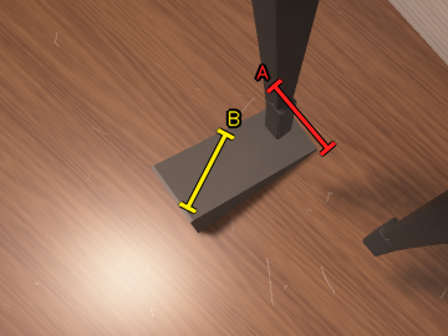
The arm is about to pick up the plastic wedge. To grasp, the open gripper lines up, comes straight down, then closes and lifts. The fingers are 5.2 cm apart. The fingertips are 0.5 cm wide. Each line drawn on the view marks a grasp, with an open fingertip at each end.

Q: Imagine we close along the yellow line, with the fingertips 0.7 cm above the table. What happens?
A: A finger hits the plastic wedge on the way in.
